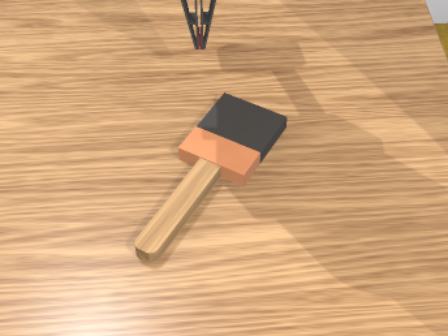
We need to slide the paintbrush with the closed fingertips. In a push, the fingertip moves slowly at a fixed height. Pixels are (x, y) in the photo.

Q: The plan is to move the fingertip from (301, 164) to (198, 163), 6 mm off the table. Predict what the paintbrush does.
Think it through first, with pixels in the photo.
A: In the photo, it goes mostly left.
The center of mass is at (215, 161).
The push's line passes through the center of mass.
Pushing left, through the center of mass, slides it with almost no turn.
Answer: It slides along with almost no turn.
